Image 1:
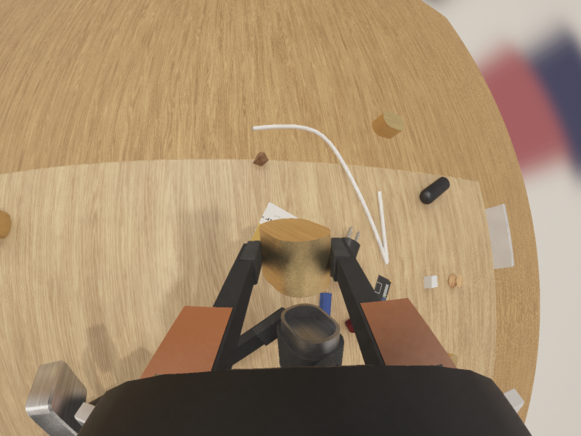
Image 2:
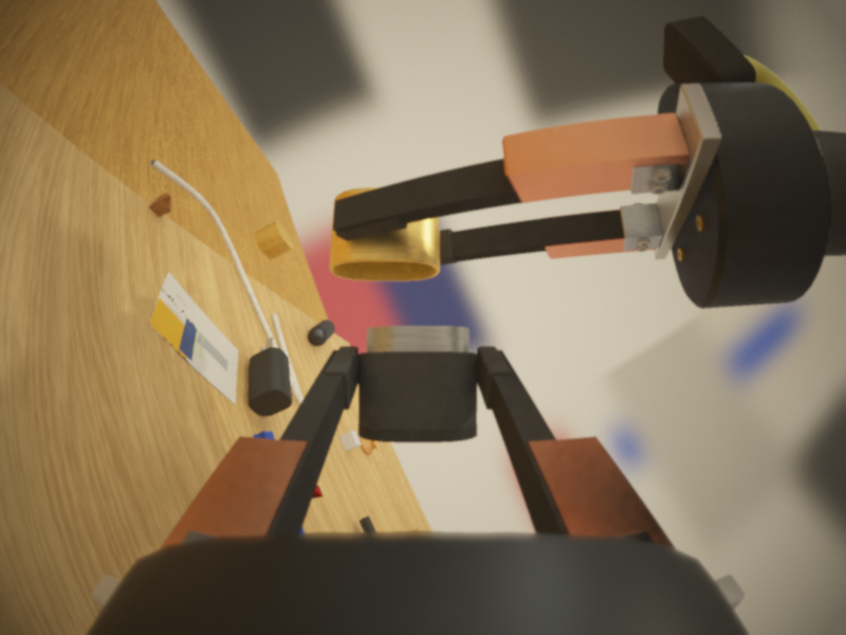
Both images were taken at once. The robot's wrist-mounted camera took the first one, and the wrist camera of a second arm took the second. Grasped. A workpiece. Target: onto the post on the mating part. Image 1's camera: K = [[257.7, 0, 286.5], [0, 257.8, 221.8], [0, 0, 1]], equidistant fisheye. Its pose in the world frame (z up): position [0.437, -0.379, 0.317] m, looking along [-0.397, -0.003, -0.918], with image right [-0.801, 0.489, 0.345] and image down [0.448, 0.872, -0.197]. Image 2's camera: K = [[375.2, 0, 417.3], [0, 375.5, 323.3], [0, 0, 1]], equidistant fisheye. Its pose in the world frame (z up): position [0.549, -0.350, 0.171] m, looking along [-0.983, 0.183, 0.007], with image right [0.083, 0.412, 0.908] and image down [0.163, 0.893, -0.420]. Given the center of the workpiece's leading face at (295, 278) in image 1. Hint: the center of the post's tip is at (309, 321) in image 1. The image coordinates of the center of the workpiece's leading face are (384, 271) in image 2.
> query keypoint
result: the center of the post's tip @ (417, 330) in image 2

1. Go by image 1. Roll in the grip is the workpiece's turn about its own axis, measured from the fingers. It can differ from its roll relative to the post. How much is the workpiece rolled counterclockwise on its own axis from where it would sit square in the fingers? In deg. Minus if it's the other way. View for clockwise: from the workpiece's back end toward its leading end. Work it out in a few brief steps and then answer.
Across its leading end, its midline runs from (271, 285) to (317, 271)
Square in the fingers, that would run from (268, 278) to (321, 276)
So it's rolled about 29° counterclockwise
=> 29
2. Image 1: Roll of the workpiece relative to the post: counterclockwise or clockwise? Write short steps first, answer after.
Across its leading end, its midline runs from (271, 285) to (317, 271)
Matched to the post, that would run from (270, 284) to (317, 271)
So it's rolled about 2° counterclockwise
=> Counterclockwise
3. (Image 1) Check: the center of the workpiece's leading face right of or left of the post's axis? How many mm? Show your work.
Leading end at (295, 278), post at (309, 321)
Gap along the axis ≈ 25.1 mm
Pushed straight on, it lands at (296, 311)
Its miss has a component of 12.9 px left
Scale that way ≈ 1.56 px/mm
Offset = 12.9 / 1.56 = 8.3 mm
=> Left, 8.3 mm
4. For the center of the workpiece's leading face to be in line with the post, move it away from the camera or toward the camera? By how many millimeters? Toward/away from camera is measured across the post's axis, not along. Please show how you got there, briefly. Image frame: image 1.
Image 1: leading end at (295, 278), post at (309, 321)
Image 2: leading end at (384, 271), post at (417, 330)
Let g be the gap along the axis, d the offset away from image 1's camera, and s the offset to the right in image 1
s ≈ -8.3 mm
In image 1 it looks 26.9 mm out along the axis: 0.79 g + 0.61 d + 0.02 s = 26.9
In image 2 it looks -14.4 mm across the axis (right is positive): -0.87 d + 0.48 s = -14.4
Solving: g = 25.0 mm, d = 12.0 mm
=> Toward, 12.0 mm
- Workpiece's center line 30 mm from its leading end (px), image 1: (293, 231)
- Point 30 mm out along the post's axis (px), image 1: (309, 279)
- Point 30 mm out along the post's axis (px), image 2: (417, 261)
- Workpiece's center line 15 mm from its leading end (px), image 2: (385, 239)
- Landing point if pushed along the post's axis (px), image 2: (383, 329)
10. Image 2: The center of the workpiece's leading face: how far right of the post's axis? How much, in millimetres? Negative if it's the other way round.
-14.4
